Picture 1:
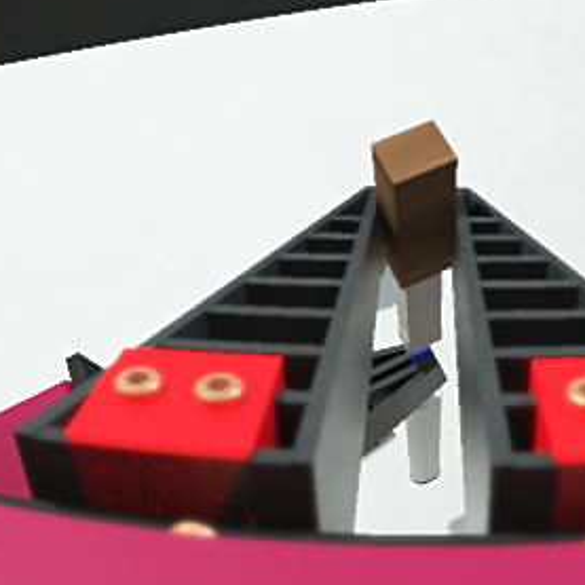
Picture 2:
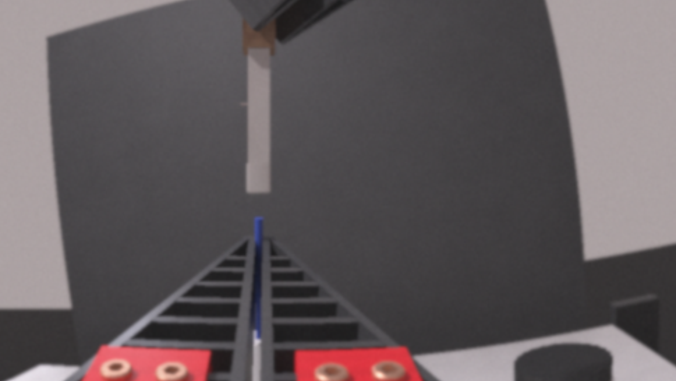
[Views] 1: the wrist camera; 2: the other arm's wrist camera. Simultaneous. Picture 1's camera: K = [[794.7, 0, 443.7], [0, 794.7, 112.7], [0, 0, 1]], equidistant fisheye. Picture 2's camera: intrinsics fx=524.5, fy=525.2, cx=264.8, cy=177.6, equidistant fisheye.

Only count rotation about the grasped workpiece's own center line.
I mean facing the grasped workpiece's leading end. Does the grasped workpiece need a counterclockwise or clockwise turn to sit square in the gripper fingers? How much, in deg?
27.0 deg counterclockwise
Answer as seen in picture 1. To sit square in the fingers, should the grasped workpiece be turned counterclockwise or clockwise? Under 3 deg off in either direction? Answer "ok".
Clockwise
